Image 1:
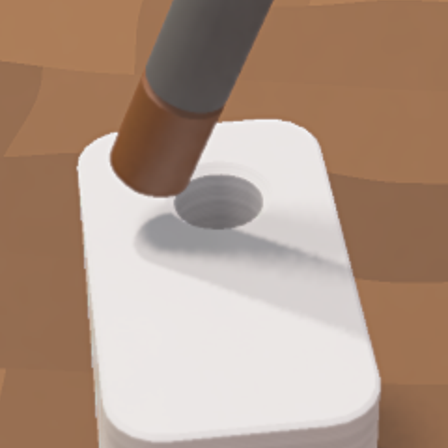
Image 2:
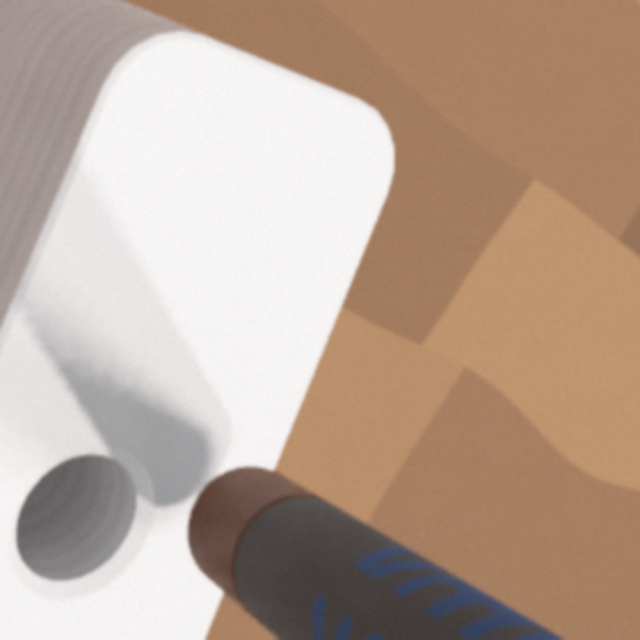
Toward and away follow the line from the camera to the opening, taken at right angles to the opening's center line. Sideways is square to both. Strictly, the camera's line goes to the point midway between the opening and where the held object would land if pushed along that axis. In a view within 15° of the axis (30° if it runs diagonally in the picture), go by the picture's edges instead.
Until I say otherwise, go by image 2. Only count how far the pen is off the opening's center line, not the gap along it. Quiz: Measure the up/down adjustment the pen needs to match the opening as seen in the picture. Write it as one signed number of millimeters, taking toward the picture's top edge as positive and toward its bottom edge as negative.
-7.2 mm
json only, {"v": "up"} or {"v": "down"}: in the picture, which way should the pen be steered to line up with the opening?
{"v": "down"}
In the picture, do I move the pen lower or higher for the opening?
Move it lower in the picture.
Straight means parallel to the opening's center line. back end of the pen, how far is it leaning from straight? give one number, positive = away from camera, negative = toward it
-21°
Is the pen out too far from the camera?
Yes
